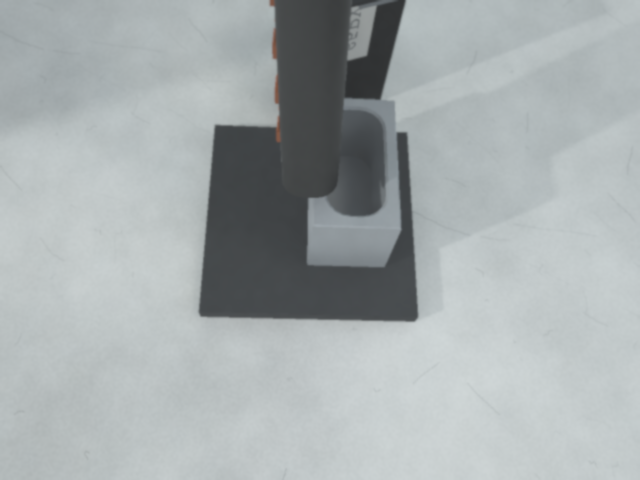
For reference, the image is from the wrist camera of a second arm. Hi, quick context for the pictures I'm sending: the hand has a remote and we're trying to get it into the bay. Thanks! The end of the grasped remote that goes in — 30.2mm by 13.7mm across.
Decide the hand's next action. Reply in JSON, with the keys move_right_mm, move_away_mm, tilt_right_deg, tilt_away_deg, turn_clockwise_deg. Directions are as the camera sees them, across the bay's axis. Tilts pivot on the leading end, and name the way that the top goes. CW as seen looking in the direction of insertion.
{"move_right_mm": 11.6, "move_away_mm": 2.0, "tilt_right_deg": 4, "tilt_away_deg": -8, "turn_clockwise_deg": -2}
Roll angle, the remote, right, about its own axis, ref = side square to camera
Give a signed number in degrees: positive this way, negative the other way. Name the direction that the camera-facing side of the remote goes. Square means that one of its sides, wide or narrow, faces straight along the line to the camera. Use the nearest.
-1.4
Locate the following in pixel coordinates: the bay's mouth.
(355, 159)
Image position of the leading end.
(311, 153)
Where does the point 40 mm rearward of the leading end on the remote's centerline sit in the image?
(313, 23)
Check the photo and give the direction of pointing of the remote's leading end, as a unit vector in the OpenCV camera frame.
[-0.02, 0.53, 0.85]
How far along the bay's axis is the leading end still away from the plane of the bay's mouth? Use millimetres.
2.9 mm
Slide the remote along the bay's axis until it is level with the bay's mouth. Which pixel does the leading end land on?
(310, 159)
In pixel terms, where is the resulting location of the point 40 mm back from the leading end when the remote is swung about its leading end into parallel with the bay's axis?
(321, 46)
